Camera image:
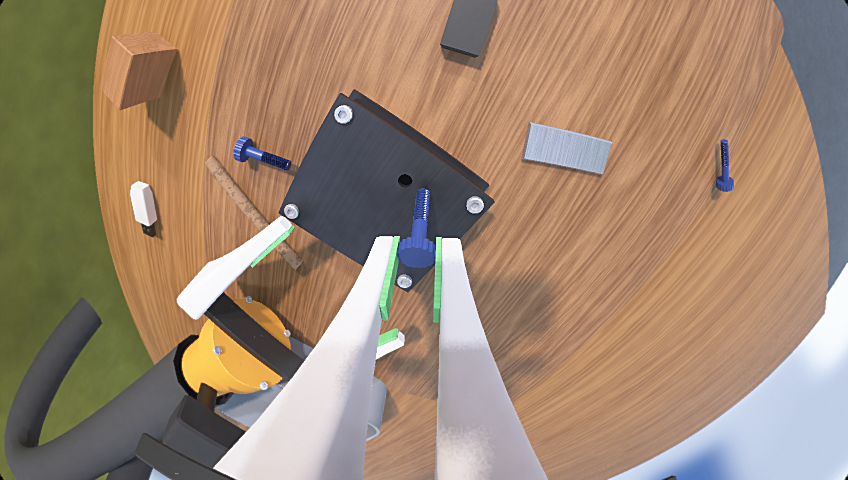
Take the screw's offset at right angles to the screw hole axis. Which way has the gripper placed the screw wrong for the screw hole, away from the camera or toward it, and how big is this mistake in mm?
Away from the camera, 1 mm.

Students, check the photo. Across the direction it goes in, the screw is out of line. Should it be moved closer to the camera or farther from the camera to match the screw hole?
Closer

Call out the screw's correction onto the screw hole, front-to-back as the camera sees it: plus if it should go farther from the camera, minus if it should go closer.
-1 mm

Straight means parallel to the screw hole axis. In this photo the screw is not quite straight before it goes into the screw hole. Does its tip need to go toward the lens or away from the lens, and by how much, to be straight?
Away from the lens, 21.4°

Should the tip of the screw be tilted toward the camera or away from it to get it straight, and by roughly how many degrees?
Away from the camera, 21.4°

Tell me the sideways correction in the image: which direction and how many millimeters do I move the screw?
Left, 8 mm

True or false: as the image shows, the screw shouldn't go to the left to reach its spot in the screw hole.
False
